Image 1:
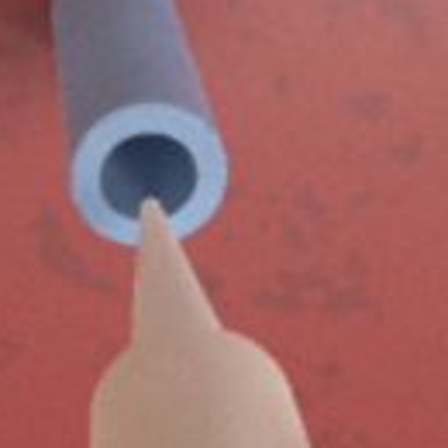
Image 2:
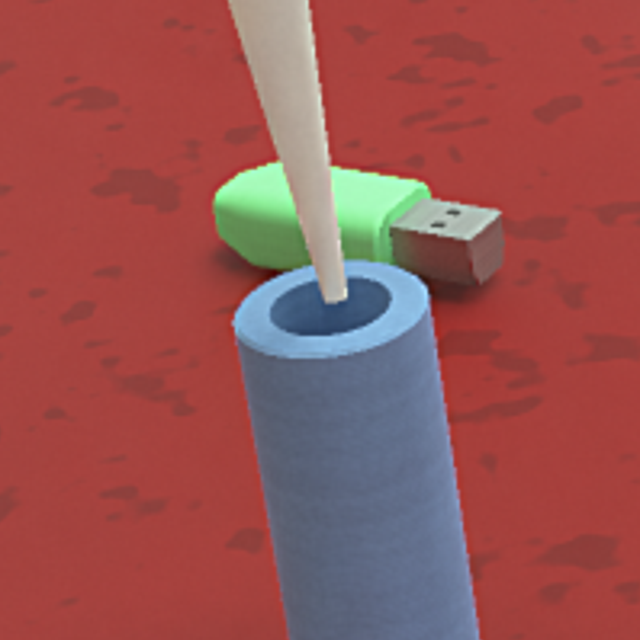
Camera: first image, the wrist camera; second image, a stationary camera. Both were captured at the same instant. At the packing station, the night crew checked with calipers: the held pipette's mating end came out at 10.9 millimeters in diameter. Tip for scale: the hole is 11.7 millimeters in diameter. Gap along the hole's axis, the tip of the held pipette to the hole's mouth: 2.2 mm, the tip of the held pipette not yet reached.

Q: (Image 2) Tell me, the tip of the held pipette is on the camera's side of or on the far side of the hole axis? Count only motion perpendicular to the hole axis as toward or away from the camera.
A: Camera's side

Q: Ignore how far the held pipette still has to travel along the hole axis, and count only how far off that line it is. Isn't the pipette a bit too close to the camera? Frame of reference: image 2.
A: Yes

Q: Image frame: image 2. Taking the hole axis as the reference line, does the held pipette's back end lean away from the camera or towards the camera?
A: Away

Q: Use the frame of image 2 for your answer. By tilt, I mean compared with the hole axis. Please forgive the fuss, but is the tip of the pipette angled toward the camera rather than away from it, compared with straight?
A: Yes
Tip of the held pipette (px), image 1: (150, 207)
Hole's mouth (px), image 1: (148, 177)
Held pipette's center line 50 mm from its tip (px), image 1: (187, 396)
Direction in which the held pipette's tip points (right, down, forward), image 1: [0.01, -0.31, 0.95]
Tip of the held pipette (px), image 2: (335, 297)
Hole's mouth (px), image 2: (330, 305)
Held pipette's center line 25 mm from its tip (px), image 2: (279, 48)
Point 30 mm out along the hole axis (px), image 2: (283, 18)
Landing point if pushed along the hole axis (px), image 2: (339, 318)
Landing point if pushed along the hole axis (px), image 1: (148, 199)
